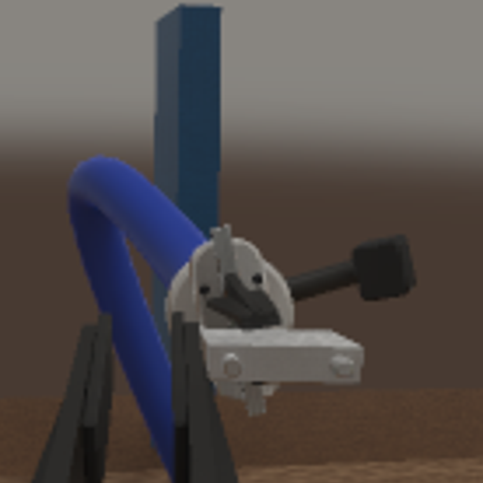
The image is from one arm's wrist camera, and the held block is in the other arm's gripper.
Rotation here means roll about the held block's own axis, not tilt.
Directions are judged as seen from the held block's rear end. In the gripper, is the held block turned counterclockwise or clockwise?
Counterclockwise
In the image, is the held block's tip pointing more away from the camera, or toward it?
Toward
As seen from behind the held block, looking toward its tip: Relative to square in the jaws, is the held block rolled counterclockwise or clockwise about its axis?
Counterclockwise
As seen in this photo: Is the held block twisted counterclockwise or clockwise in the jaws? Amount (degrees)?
Clockwise, 12.5 deg
